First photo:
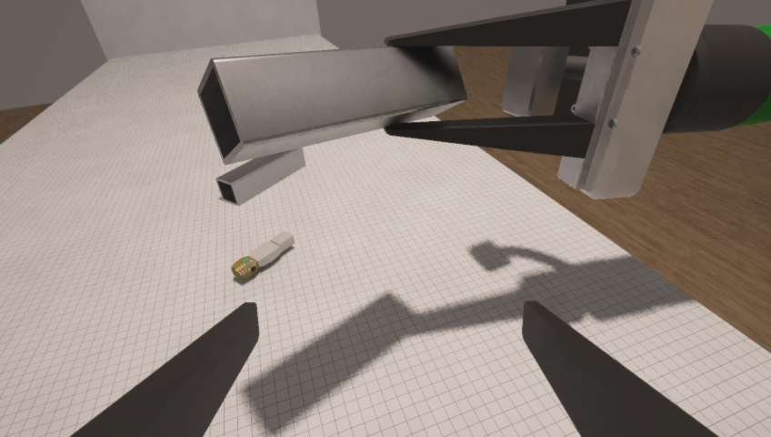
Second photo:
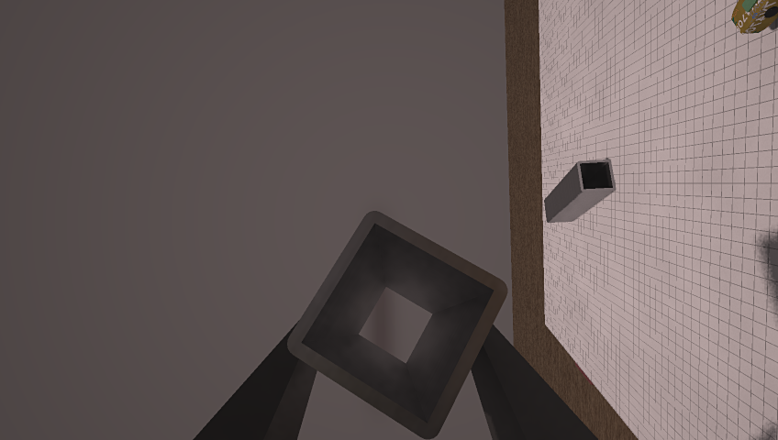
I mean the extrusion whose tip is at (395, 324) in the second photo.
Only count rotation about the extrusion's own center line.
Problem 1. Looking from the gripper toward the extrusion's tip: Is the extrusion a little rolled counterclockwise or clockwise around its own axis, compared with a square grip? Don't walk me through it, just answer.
Clockwise
